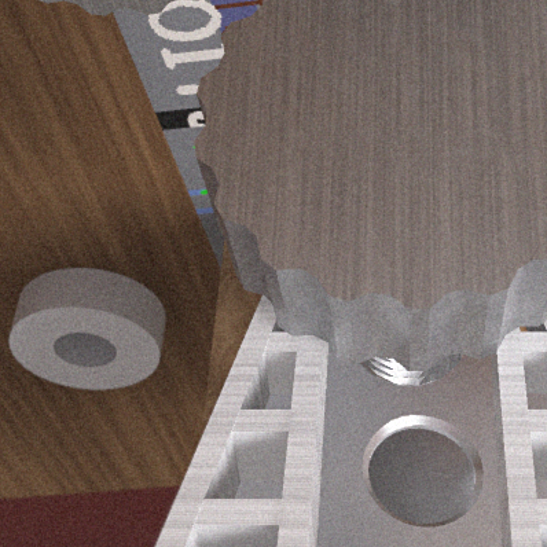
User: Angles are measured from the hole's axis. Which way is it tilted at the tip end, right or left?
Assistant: right

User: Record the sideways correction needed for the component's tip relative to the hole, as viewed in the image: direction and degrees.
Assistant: Left, 4°

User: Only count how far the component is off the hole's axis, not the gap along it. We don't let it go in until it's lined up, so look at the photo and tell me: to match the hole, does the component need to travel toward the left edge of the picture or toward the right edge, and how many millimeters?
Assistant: Toward the right edge, 8.7 mm

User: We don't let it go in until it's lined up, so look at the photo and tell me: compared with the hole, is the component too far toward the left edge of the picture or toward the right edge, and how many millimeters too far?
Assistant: Toward the left edge, 8.7 mm

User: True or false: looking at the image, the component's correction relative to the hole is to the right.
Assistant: True

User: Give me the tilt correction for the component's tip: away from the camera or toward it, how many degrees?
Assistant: Toward the camera, 14°
